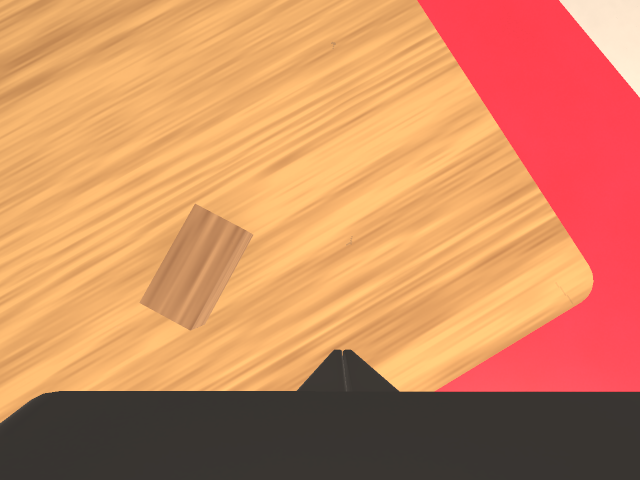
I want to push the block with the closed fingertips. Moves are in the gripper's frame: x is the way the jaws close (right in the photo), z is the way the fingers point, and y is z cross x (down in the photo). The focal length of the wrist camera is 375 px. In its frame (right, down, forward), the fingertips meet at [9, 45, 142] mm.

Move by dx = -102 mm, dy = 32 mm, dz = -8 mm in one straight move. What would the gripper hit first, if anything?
Nothing
